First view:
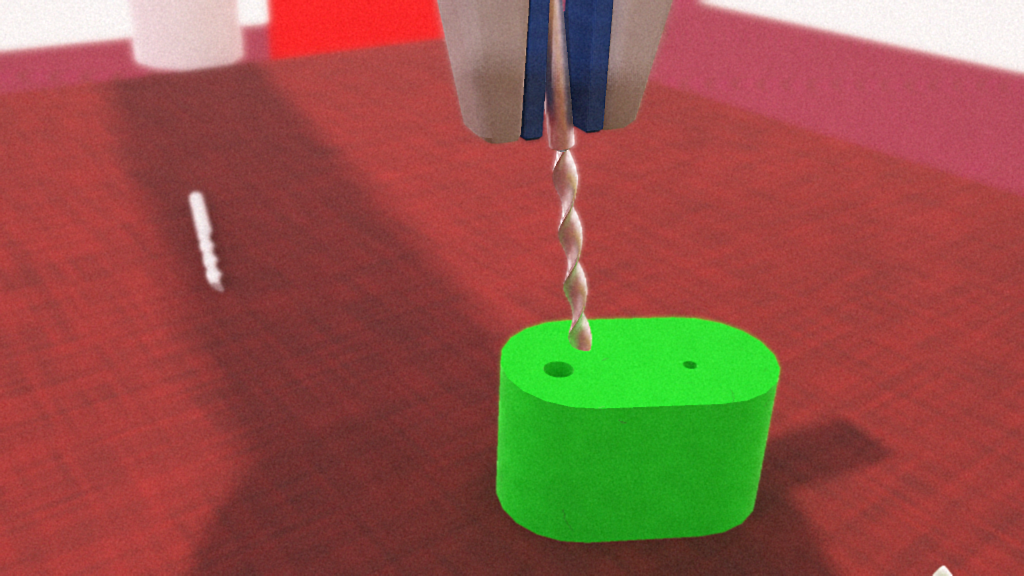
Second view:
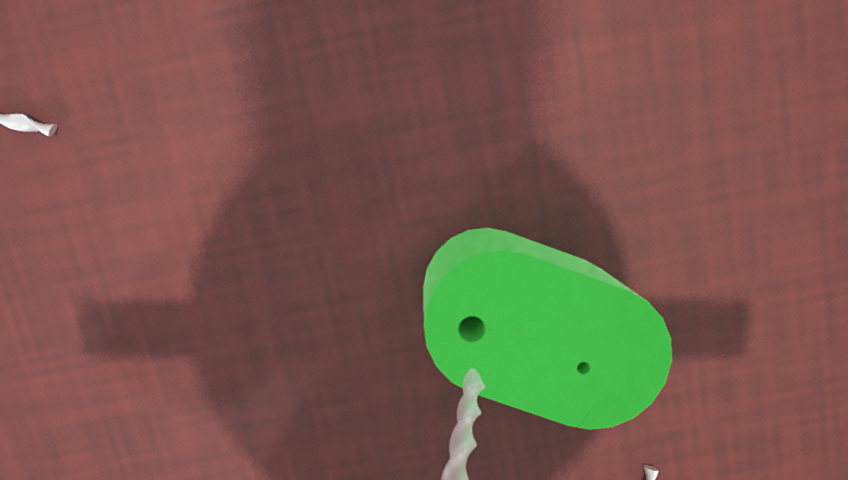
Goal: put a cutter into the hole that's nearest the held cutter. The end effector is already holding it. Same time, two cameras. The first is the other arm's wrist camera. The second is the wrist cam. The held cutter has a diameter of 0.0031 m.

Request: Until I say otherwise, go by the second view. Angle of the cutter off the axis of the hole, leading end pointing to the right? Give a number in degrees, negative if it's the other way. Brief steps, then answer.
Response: Leading end at [475, 377]
20 mm back along its center line: [461, 452]
If it were straight, that would be at [492, 451]
The difference has a component of 30.4 px to the left
At about 8.91 px/mm, that's 30.4 / 8.91 = 3.4 mm
Its rear end leans asin(3.4 / 20) = 10° that way, so its leading end points to the right
Answer: 10
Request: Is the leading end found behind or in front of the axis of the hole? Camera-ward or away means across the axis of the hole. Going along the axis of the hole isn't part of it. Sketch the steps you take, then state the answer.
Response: The second view: leading end at [475, 377], hole at [471, 329]
The first view: leading end at [580, 346], hole at [558, 369]
Let g be the gap along the axis, d the offset away from the second view's camera, and s the offset to the right in the second view
s ≈ -1.2 mm
In the second view it looks 6.9 mm out along the axis: 0.34 g + 0.94 d + 0.02 s = 6.9
In the first view it looks 3.2 mm out along the axis: 0.85 g - 0.37 d + 0.37 s = 3.2
Solving: g = 6.5 mm, d = 5.0 mm
Answer: Behind
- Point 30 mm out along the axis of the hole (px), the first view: [572, 165]
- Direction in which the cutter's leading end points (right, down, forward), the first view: [0.11, 0.84, 0.53]
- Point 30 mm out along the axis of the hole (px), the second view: [497, 423]
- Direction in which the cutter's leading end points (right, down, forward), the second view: [0.17, -0.19, 0.97]
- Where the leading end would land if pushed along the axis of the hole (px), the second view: [471, 360]
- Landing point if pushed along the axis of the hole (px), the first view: [577, 387]
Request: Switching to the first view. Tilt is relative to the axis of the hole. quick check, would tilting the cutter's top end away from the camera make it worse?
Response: no
